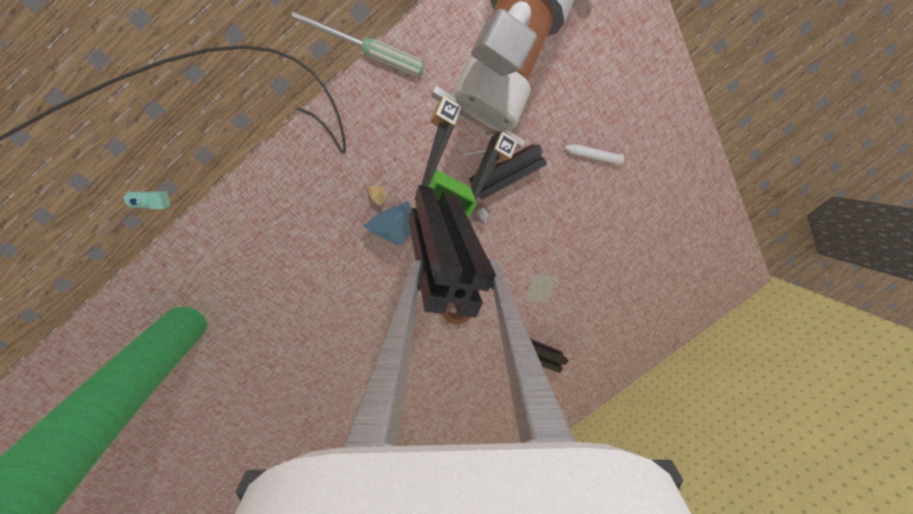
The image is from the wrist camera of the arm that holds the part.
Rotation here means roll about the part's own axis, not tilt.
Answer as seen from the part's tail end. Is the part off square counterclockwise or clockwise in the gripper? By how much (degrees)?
19.9° clockwise
